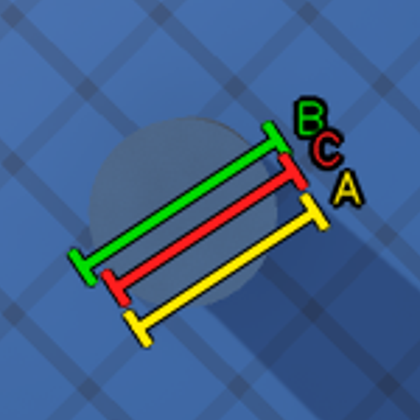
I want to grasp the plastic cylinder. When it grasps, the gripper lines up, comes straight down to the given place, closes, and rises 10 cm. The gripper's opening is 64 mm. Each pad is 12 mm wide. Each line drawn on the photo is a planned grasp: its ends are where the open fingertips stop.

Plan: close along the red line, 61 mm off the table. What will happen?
It's held firmly, and lifts cleanly.
